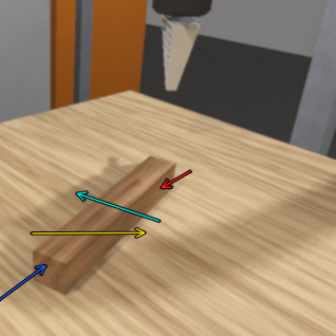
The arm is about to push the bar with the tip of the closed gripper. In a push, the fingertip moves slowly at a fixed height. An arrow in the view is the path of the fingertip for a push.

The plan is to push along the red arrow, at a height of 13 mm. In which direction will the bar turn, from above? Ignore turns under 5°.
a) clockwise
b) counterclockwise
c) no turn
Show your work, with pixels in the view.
The push goes from [190, 171] to [162, 187].
In the view, it goes mostly left.
The center of mass is at [114, 213].
The push's line passes through the center of mass.
Pushing left, through the center of mass, slides it with almost no turn.
Answer: c
